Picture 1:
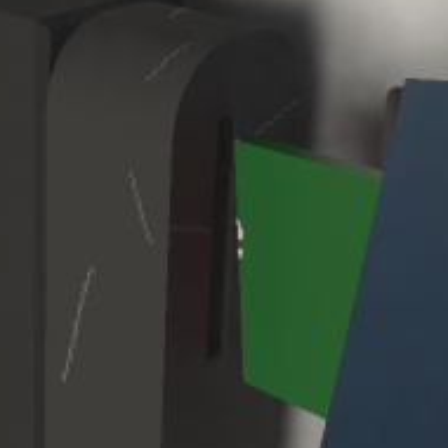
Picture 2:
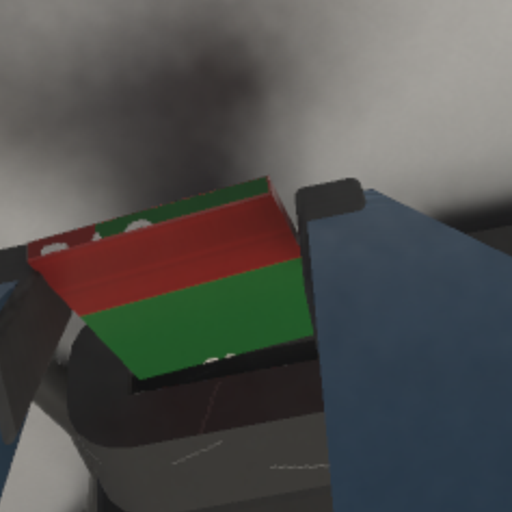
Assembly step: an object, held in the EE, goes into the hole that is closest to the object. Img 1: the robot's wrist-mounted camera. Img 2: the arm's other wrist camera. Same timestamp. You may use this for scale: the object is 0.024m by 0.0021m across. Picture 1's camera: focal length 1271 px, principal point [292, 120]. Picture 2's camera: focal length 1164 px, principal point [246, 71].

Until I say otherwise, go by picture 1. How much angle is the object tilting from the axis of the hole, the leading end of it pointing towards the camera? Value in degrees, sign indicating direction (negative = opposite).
-16
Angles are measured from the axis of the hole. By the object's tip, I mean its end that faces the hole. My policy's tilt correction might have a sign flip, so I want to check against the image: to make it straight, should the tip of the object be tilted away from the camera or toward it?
The tip should be tilted toward the camera.
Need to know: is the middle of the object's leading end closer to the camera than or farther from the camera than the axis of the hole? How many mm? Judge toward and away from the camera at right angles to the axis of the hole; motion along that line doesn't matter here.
0 mm
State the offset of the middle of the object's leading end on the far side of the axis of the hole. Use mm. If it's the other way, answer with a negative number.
0
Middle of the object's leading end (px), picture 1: [246, 260]
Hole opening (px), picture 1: [222, 242]
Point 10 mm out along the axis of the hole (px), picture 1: [313, 271]
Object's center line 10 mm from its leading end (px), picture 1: [321, 288]
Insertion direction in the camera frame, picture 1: [-0.85, -0.22, 0.48]
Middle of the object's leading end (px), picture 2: [238, 346]
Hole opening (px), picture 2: [234, 362]
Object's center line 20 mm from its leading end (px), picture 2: [185, 272]
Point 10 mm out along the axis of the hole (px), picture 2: [216, 307]
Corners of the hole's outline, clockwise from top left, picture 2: [130, 372], [336, 332], [340, 351], [130, 391]
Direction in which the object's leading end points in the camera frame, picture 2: [0.26, 0.55, 0.79]
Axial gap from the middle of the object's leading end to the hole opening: 3 mm
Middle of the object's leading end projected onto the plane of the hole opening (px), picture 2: [242, 360]
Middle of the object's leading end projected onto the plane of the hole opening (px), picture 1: [222, 252]
